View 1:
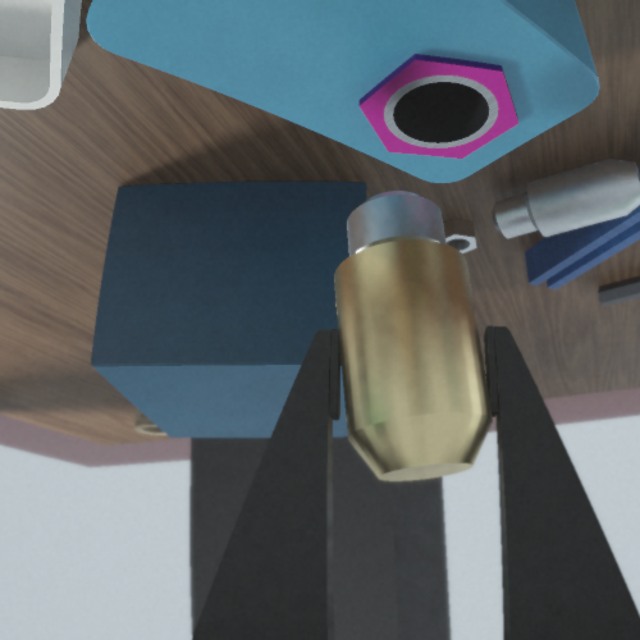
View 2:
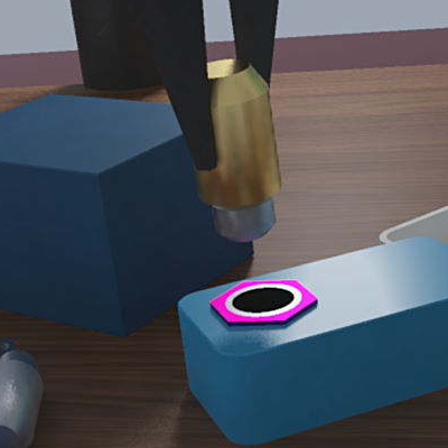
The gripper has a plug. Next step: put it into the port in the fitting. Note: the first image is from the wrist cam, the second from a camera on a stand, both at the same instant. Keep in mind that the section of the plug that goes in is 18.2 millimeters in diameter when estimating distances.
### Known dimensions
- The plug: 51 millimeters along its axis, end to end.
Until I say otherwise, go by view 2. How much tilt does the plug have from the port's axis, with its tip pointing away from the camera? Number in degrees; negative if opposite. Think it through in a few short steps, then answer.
Tip at (247, 232)
50 mm back along its center line: (221, 70)
If it were straight, that would be at (228, 67)
The difference has a component of 2.6 px closer to the camera
At about 0.8 px/mm, that's 2.6 / 0.8 = 3.2 mm
Its tail end leans asin(3.2 / 50) = 4° that way, so its tip points farther from the camera
So: 4

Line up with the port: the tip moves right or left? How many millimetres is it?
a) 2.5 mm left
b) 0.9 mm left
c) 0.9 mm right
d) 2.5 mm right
d

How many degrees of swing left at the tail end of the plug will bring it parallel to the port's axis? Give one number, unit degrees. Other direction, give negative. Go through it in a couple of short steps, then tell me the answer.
Tip at (247, 232)
50 mm back along its center line: (221, 70)
If it were straight, that would be at (228, 67)
The difference has a component of 6.4 px left
At about 3.57 px/mm, that's 6.4 / 3.57 = 1.8 mm
Its tail end leans asin(1.8 / 50) = 2° that way, so its tip points right
So: -2

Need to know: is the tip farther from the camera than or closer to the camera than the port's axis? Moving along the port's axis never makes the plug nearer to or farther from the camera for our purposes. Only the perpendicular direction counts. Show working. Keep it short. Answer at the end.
View 2: tip at (247, 232), port at (263, 299)
View 1: tip at (392, 209), port at (441, 113)
Let g be the gap along the axis, d the offset away from view 2's camera, and s the offset to the right in view 2
s ≈ -2.5 mm
In view 2 it looks 20.5 mm out along the axis: 0.91 g + 0.41 d = 20.5
In view 1 it looks -10.8 mm across the axis (right is positive): -0.91 d - 0.4 s = -10.8
Solving: g = 16.7 mm, d = 13.0 mm
So: farther
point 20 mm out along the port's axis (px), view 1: (448, 197)
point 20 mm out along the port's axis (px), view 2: (256, 236)
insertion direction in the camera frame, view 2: [0.10, 0.92, 0.39]
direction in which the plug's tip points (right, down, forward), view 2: [0.13, 0.88, 0.45]
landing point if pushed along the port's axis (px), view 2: (252, 283)
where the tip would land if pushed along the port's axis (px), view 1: (390, 142)

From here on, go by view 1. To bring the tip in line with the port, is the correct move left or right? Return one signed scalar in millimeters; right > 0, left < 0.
10.4

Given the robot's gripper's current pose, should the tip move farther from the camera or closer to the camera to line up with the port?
closer

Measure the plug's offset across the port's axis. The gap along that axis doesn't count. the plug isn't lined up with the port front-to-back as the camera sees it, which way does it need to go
forward, toward the camera
